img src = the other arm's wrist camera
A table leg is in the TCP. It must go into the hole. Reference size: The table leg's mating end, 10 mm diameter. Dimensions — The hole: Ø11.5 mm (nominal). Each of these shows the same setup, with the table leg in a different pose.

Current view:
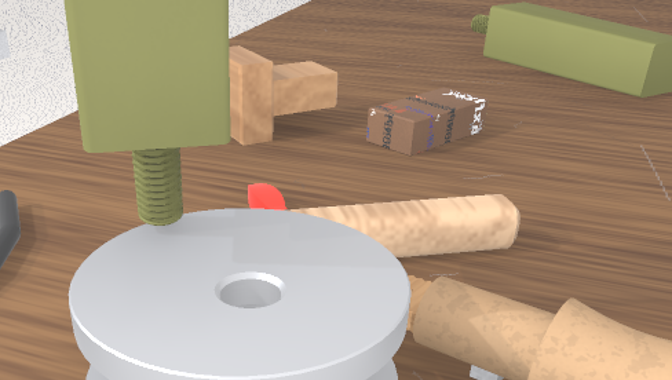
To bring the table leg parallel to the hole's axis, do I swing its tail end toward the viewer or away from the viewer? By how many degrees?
away, 9°
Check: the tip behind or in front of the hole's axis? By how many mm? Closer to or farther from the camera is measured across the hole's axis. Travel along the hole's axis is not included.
behind, 29.2 mm
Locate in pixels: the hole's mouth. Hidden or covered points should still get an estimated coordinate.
(250, 289)
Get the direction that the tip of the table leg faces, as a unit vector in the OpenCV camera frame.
[-0.02, 0.74, 0.67]
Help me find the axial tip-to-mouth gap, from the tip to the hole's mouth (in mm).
2.8 mm

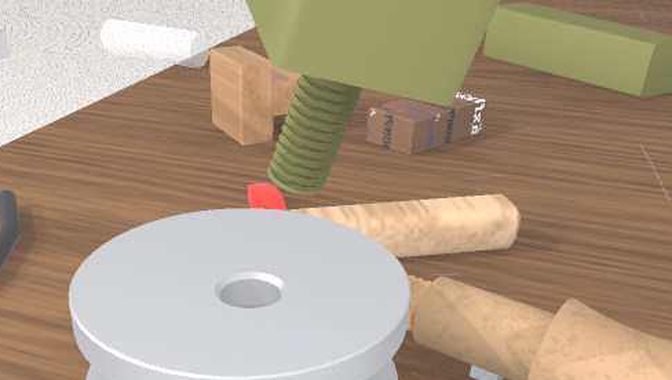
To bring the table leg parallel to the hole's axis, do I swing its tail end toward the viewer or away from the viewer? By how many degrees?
away, 8°
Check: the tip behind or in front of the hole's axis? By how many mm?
in front, 2.5 mm
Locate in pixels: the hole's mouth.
(250, 289)
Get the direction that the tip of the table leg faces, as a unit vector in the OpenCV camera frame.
[-0.28, 0.72, 0.63]
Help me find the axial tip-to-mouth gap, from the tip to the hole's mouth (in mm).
22.4 mm

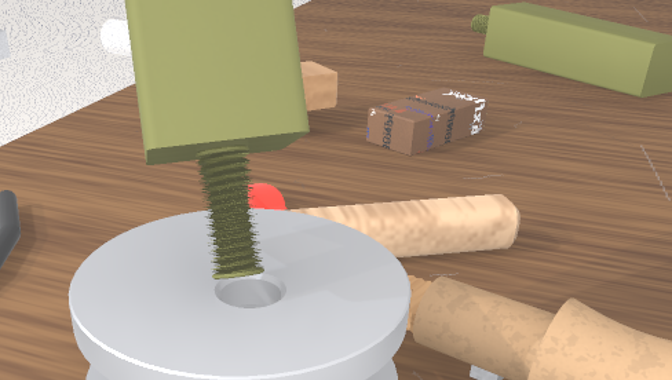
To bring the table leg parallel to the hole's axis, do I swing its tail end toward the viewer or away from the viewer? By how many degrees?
toward, 25°
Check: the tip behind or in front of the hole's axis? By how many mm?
in front, 0.4 mm
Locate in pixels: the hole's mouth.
(250, 289)
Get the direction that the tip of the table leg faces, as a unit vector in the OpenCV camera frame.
[0.13, 0.98, 0.15]
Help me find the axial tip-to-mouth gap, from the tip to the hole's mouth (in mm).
3.2 mm

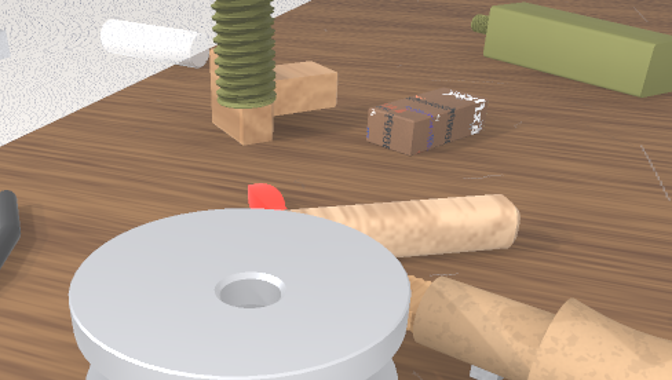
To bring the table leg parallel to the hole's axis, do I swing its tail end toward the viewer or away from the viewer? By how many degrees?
toward, 1°
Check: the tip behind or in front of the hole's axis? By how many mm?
behind, 2.0 mm
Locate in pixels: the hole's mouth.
(250, 289)
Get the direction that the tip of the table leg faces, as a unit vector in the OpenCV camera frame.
[0.04, 0.84, 0.53]
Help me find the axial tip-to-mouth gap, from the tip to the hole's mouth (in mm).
34.1 mm

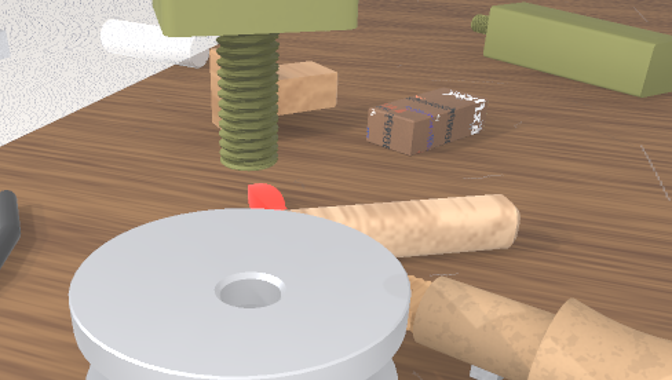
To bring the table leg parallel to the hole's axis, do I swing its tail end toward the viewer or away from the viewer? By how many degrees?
0°
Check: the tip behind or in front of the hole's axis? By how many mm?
0.0 mm
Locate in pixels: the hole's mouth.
(250, 289)
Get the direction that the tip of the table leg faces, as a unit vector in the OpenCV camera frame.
[0.01, 0.83, 0.55]
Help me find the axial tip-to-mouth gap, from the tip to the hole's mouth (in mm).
24.7 mm

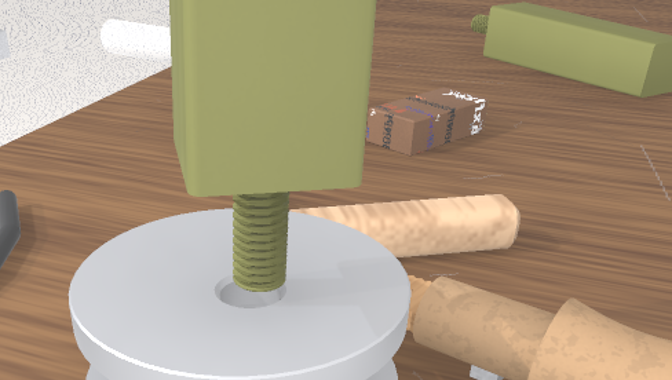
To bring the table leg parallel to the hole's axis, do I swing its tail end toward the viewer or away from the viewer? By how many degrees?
away, 1°
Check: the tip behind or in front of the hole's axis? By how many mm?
in front, 1.2 mm
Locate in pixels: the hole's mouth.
(250, 289)
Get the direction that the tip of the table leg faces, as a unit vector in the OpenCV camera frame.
[-0.01, 0.83, 0.56]
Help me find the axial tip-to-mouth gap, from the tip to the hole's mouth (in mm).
2.8 mm

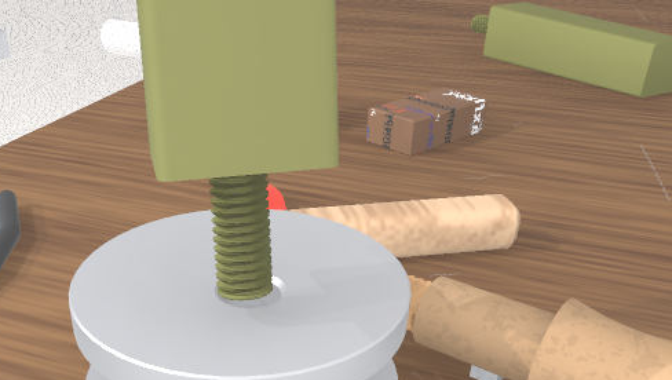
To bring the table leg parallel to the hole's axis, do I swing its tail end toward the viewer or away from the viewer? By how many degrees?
toward, 10°
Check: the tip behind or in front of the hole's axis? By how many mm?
in front, 8.2 mm
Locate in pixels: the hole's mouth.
(250, 289)
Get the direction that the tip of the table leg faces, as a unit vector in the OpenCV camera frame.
[0.05, 0.92, 0.40]
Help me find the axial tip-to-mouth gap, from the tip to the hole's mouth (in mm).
4.5 mm

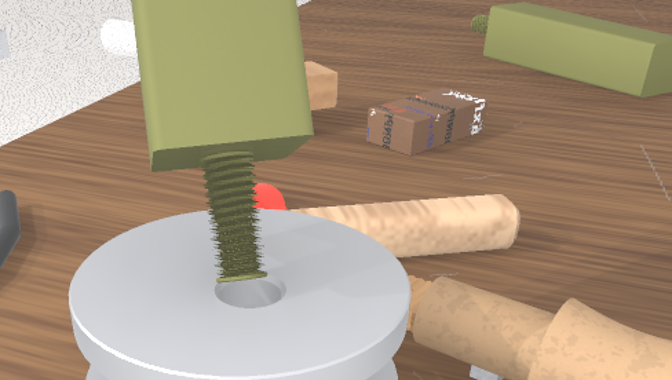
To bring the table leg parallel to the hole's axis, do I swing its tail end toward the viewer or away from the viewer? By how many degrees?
toward, 28°
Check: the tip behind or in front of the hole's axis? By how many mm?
in front, 0.3 mm
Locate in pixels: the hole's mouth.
(250, 289)
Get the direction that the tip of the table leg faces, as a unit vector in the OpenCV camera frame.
[0.12, 0.99, 0.10]
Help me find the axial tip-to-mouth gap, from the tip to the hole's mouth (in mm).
2.3 mm
